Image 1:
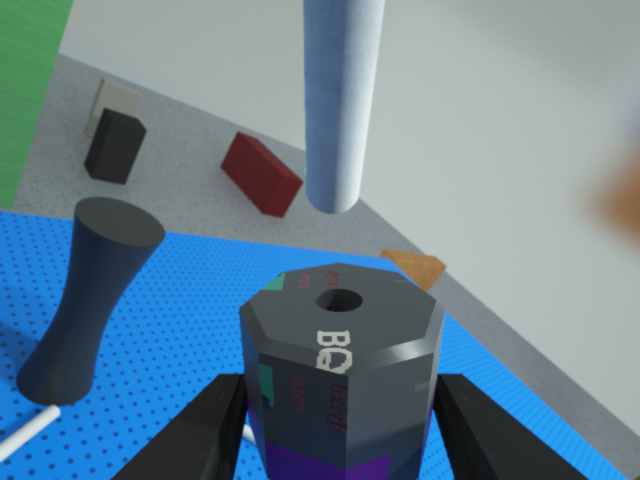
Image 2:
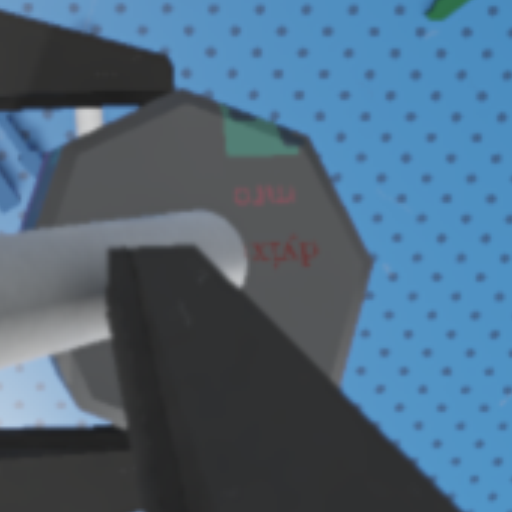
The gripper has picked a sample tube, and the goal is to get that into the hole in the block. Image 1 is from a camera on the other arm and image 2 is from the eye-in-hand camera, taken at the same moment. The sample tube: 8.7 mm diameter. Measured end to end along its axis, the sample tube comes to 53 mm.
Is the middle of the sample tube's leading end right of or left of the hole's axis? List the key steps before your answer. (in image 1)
Tip at (332, 196), hole at (338, 299)
Gap along the axis ≈ 21.5 mm
Pushed straight in, it lands at (331, 308)
Its miss has a component of 7.4 px left
Scale that way ≈ 5.25 px/mm
Offset = 7.4 / 5.25 = 1.4 mm
Final answer: left

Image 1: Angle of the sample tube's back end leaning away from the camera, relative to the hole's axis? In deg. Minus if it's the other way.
-33

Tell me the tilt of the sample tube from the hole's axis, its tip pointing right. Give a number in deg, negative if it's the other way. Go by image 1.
-2

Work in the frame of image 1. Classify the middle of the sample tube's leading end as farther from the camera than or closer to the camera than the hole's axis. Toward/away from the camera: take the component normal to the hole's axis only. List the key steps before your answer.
Tip at (332, 196), hole at (338, 299)
Gap along the axis ≈ 21.5 mm
Pushed straight in, it lands at (331, 308)
Its miss has a component of 9.2 px closer to the camera
Scale that way ≈ 2.58 px/mm
Offset = 9.2 / 2.58 = 3.6 mm
Final answer: closer
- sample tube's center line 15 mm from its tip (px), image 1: (336, 120)
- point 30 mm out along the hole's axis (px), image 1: (341, 141)
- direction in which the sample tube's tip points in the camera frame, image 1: [-0.02, 0.58, 0.82]
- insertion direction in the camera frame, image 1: [0.00, 0.93, 0.38]
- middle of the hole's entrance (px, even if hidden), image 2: (200, 262)
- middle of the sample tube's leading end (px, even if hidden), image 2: (206, 257)
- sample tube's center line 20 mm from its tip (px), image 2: (117, 275)
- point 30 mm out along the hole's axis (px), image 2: (266, 278)
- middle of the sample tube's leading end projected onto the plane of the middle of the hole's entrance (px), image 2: (167, 249)

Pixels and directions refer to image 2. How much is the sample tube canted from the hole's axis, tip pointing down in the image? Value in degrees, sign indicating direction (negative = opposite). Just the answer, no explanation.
-2
